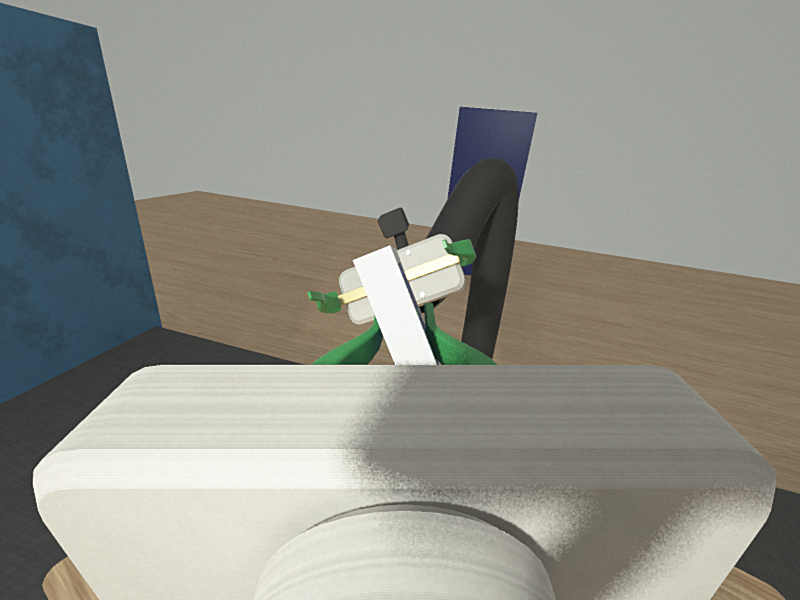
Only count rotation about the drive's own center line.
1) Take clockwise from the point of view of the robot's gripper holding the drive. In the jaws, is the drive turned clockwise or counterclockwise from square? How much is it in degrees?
21 degrees counterclockwise
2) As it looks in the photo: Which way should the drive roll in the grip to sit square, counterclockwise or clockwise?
Clockwise
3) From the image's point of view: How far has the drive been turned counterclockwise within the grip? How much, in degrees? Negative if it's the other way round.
+21
